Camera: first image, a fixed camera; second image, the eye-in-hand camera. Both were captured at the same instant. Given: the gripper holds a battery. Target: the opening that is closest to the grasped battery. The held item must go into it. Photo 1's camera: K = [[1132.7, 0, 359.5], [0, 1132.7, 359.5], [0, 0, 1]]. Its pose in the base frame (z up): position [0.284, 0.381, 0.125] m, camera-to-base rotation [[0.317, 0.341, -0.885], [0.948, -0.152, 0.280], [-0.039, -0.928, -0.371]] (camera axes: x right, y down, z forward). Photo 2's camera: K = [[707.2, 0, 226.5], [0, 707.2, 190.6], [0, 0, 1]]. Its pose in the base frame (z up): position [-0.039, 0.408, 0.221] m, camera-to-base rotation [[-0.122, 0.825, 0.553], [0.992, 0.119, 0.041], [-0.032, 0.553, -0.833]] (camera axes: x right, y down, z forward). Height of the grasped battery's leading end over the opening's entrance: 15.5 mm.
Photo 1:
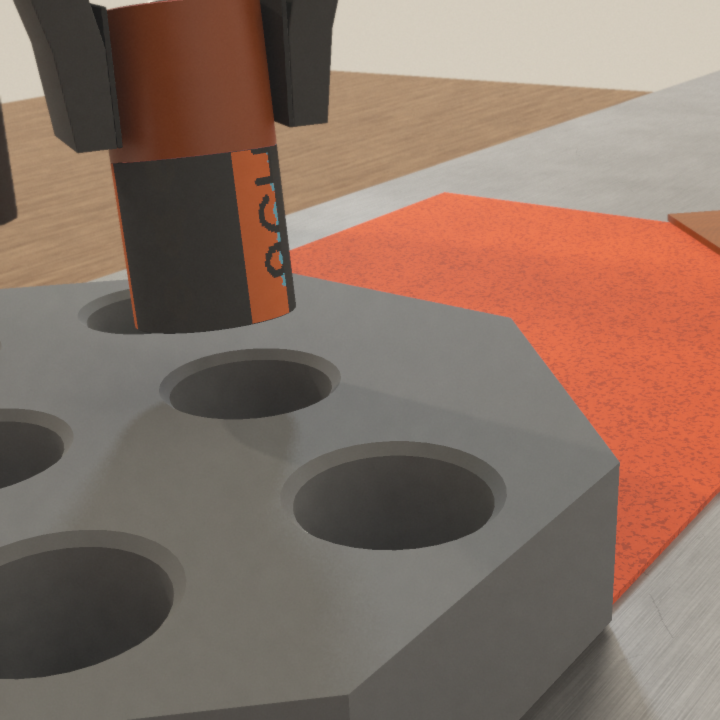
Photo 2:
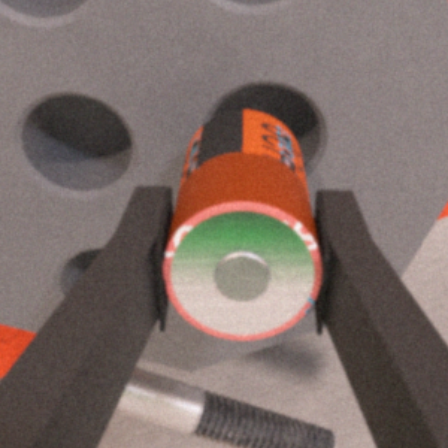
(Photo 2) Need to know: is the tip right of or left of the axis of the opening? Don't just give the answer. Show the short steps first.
Tip at (243,164), opening at (264,139)
Gap along the axis ≈ 15.5 mm
Pushed straight in, it lands at (244,138)
Its miss has a component of 19.9 px left
Scale that way ≈ 3.3 px/mm
Offset = 19.9 / 3.3 = 6.0 mm
Final answer: left
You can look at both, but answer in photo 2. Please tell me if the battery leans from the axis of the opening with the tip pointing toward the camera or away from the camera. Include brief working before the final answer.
If it were straight, the battery would be seen about 31° from end-on
It's seen about 22° from end-on
Its tail end leans 31 - 22 = 9° toward the camera, so its tip points away from the camera
Final answer: away
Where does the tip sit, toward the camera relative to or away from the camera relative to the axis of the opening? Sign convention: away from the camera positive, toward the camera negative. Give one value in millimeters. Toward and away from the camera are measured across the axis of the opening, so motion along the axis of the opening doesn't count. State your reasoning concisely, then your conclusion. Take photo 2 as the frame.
Photo 2: tip at (243,164), opening at (264,139)
Photo 1: tip at (216,316), opening at (250,381)
Let g be the gap along the axis, d the offset away from photo 2's camera, and s the offset to the right in photo 2
s ≈ -6.0 mm
In photo 2 it looks 7.1 mm out along the axis: 0.49 g + 0.87 d + 0.02 s = 7.1
In photo 1 it looks 13.7 mm out along the axis: 0.92 g - 0.36 d + 0.13 s = 13.7
Solving: g = 15.6 mm, d = -0.5 mm
Final answer: -0.5
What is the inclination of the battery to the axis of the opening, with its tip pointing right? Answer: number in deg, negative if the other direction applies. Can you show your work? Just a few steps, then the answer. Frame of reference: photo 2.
Tip at (243,164)
50 mm back along its center line: (242,249)
If it were straight, that would be at (240,280)
The difference has a component of 2.2 px right
At about 4.48 px/mm, that's 2.2 / 4.48 = 0.5 mm
Its tail end leans asin(0.5 / 50) = 1° that way, so its tip points left
Final answer: -1
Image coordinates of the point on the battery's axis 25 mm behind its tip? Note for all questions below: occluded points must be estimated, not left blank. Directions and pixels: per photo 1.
(199,194)
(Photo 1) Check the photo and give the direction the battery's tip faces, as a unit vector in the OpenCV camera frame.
[0.10, 0.97, 0.22]
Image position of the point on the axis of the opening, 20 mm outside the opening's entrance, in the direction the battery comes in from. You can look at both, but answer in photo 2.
(264,174)
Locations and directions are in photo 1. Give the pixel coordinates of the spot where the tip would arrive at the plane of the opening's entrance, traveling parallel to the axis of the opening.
(222,386)
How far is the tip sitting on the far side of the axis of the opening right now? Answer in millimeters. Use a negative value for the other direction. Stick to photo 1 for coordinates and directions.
-1.5
